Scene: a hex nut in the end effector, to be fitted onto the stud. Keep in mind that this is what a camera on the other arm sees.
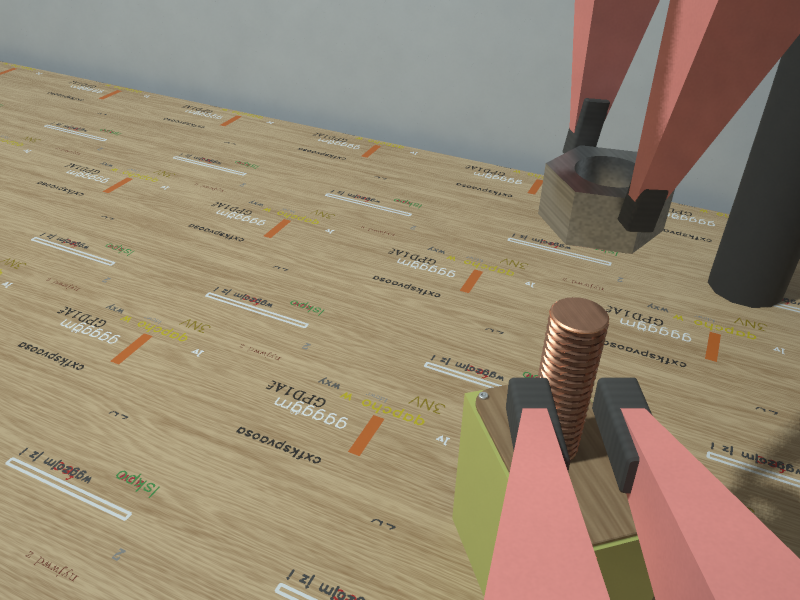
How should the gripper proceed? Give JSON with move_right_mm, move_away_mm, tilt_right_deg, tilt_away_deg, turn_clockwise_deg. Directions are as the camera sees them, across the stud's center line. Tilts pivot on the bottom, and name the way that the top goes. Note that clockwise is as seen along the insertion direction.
{"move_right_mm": -0.1, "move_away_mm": -0.1, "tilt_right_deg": 0, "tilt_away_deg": 0, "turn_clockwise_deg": 0}

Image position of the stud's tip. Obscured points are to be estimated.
(579, 313)

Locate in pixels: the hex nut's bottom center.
(599, 222)

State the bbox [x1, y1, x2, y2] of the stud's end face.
[552, 297, 607, 330]

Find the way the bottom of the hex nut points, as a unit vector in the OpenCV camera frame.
[-0.02, 0.81, 0.59]

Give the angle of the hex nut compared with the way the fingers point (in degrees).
7

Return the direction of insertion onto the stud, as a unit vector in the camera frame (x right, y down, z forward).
[-0.02, 0.81, 0.59]

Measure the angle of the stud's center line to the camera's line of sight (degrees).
54

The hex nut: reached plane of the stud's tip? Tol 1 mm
No

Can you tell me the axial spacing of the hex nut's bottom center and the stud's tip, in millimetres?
41

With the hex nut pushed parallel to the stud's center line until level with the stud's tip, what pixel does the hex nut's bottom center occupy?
(580, 313)
